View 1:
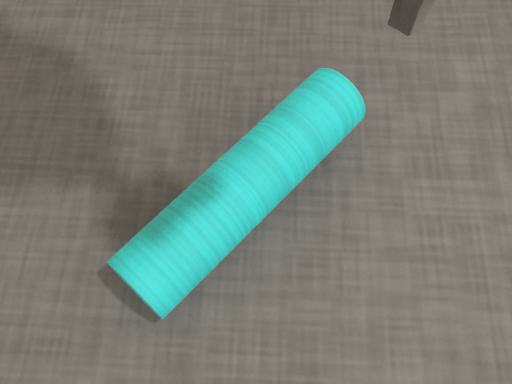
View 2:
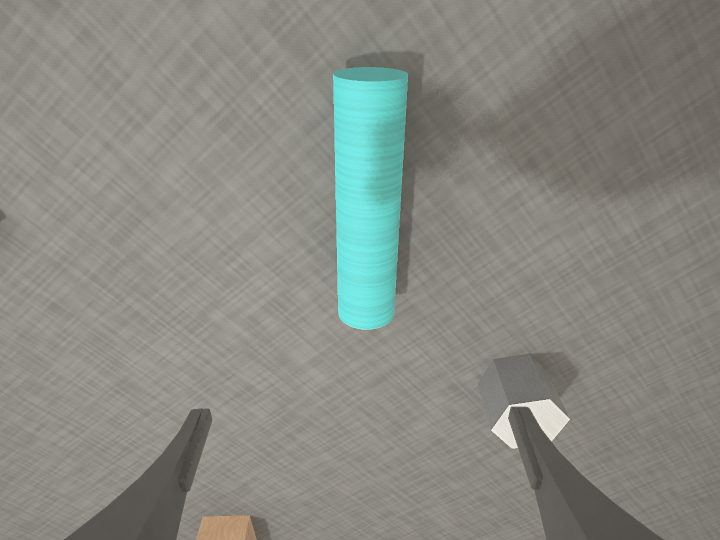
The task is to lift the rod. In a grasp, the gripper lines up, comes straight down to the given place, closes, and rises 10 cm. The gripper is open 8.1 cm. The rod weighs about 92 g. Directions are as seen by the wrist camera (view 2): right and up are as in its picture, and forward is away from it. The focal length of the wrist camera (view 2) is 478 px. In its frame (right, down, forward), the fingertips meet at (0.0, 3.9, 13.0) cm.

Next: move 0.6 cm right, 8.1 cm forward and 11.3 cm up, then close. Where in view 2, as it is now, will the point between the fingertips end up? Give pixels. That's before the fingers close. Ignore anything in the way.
(372, 101)

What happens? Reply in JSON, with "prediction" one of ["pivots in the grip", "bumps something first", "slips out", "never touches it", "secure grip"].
{"prediction": "secure grip"}

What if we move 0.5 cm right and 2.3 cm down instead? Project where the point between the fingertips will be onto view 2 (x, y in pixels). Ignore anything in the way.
(378, 498)

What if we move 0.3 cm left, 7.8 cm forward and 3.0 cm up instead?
(352, 291)

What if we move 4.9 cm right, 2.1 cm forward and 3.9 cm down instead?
(514, 515)

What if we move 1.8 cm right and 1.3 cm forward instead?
(421, 399)
